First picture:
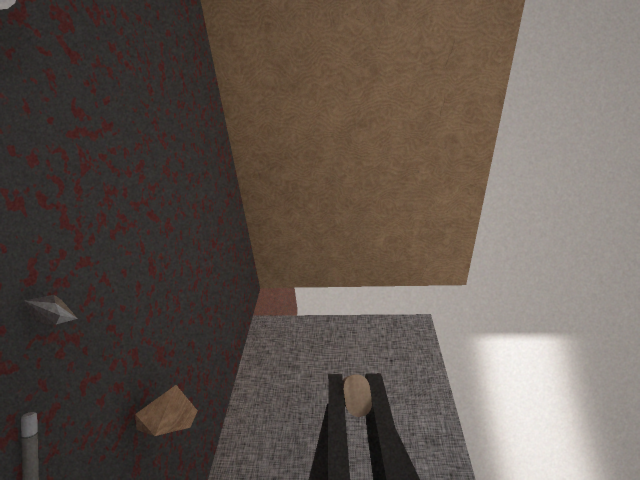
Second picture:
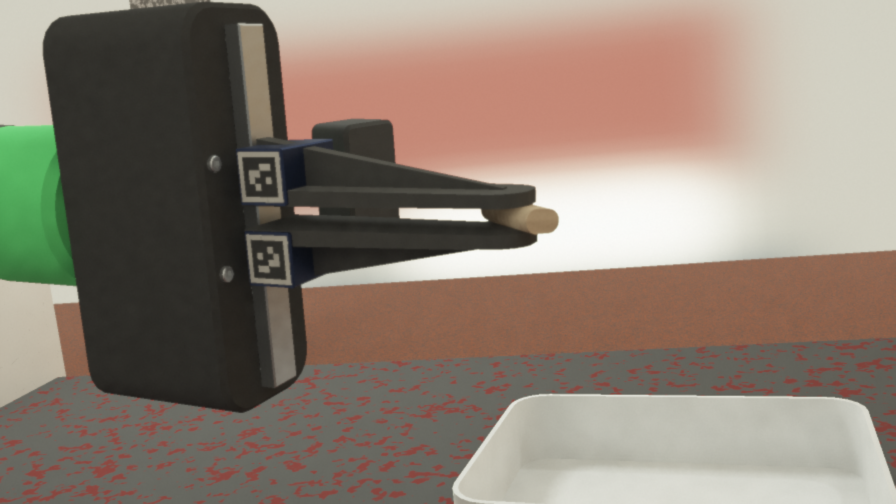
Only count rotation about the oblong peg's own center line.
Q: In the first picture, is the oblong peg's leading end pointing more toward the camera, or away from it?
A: Away

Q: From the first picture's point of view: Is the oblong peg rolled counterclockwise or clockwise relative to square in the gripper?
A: Counterclockwise
